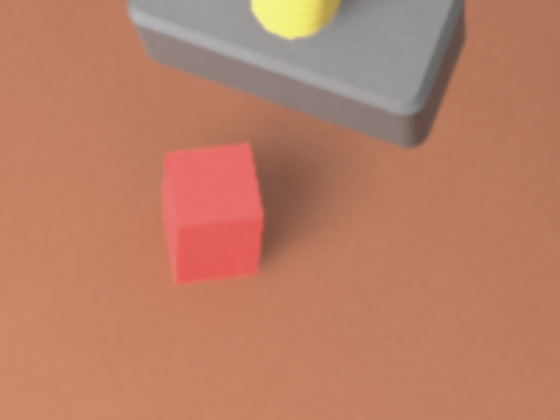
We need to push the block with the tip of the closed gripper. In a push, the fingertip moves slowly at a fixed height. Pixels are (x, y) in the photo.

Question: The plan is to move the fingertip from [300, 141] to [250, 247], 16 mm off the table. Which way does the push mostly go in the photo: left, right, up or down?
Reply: down

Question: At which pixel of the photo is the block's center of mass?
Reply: [211, 215]

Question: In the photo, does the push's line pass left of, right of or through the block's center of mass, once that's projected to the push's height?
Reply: Right of it

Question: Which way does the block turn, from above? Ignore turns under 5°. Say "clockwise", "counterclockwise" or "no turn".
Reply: clockwise
